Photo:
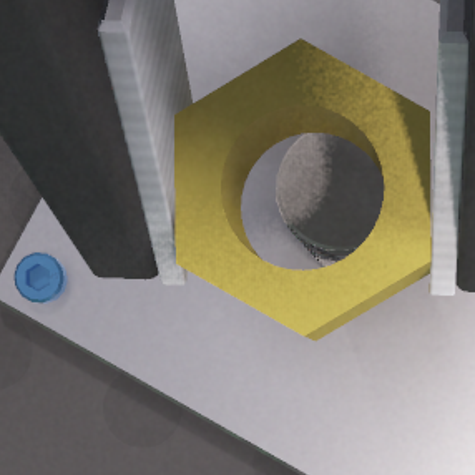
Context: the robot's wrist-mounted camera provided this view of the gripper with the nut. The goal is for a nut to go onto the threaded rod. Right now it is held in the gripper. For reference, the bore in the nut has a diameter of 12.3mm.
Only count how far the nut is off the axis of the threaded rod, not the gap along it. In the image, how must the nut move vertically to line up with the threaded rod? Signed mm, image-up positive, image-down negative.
+3.2 mm
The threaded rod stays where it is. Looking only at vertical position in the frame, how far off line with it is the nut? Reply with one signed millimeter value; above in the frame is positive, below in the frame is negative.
-3.2 mm
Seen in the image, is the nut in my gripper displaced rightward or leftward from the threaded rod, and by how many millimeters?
Leftward, 1.4 mm
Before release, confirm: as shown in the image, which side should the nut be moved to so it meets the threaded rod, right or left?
Right
